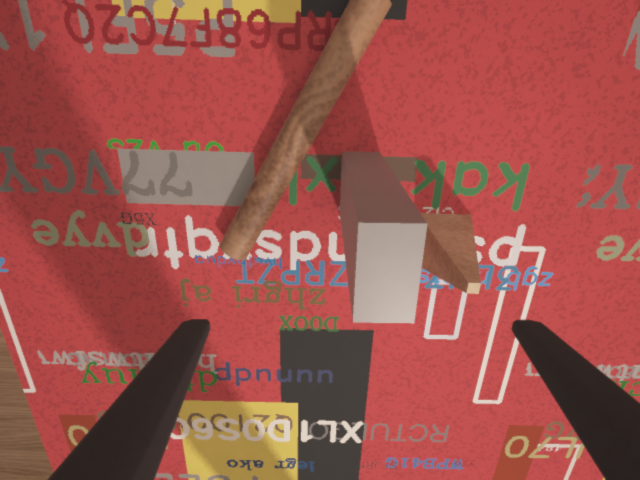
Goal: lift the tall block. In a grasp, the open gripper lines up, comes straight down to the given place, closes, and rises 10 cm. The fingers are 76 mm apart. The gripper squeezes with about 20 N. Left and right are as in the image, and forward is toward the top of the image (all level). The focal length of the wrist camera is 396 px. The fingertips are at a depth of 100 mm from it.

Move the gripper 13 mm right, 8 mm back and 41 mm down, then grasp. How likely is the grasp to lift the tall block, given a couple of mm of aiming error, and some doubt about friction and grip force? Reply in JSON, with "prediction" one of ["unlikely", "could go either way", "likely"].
{"prediction": "could go either way"}
